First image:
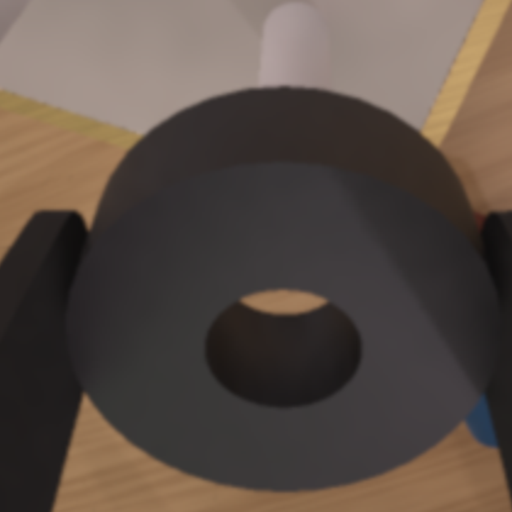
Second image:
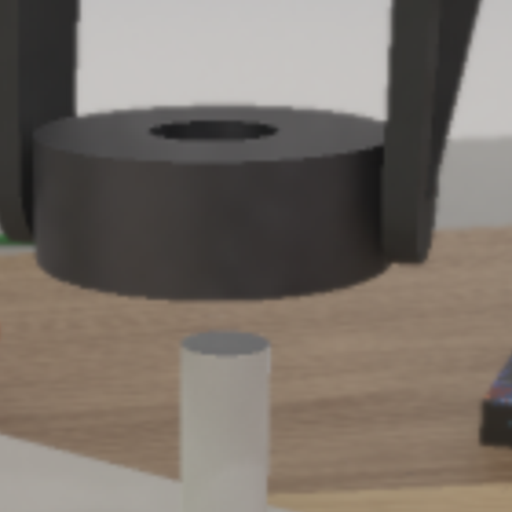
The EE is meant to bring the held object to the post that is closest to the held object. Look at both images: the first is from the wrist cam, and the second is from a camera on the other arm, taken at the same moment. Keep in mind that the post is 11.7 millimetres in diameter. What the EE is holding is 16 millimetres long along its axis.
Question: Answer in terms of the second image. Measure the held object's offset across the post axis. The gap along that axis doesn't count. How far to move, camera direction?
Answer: 0.8 mm away from the camera.
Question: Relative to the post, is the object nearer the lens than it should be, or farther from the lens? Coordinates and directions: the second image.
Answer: Nearer
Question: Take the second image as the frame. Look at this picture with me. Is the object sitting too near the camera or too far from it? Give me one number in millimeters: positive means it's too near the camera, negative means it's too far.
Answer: +0.8 mm
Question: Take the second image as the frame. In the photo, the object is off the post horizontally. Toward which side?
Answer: The left side
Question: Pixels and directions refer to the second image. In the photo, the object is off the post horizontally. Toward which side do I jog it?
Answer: The right side
